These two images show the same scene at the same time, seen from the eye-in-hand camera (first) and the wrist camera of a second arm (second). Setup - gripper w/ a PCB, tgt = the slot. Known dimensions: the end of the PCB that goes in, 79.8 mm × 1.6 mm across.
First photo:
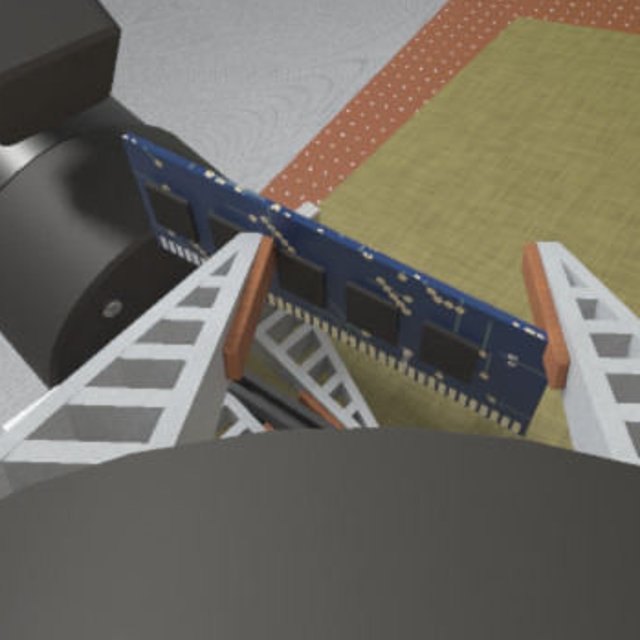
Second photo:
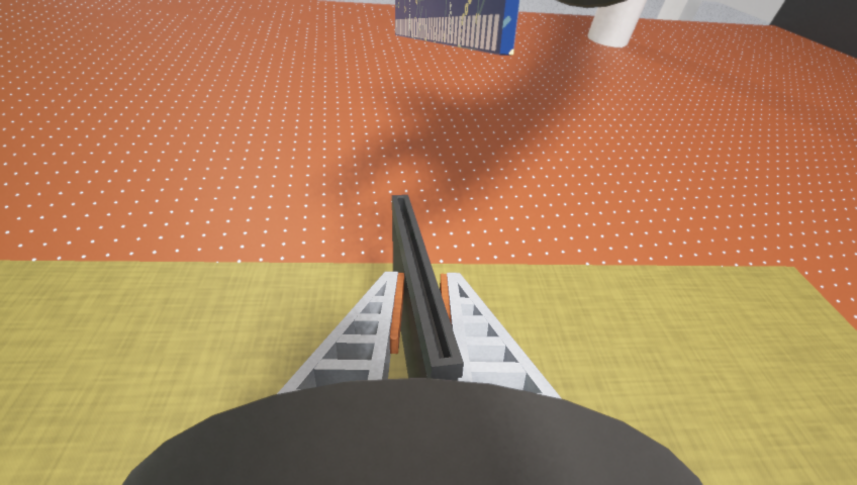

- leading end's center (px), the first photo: (327, 330)
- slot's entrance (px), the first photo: (360, 457)
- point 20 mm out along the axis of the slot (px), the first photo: (360, 423)
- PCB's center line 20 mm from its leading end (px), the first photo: (324, 267)
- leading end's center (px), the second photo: (428, 41)
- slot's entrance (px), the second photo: (415, 251)
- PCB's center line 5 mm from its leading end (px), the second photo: (429, 12)
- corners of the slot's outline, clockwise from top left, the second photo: (397, 198), (403, 198), (449, 351), (438, 352)
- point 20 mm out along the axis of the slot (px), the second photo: (417, 185)
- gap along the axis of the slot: 53.7 mm
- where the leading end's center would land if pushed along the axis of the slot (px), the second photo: (421, 265)
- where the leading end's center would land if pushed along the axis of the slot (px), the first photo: (334, 443)
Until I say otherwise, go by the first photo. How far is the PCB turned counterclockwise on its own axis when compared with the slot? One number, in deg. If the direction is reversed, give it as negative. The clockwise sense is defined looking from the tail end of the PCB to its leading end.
3
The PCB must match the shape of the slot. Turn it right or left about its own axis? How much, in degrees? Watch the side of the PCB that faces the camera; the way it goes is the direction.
3 degrees left
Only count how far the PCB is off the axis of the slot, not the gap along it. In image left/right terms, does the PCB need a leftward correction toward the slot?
No
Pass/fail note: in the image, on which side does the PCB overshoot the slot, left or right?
Left
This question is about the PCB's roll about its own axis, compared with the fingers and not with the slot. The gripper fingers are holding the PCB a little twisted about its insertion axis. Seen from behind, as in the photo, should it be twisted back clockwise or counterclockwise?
Counterclockwise
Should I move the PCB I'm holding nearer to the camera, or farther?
I should move it nearer.
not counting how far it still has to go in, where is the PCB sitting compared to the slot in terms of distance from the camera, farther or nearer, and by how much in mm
farther, 3.8 mm
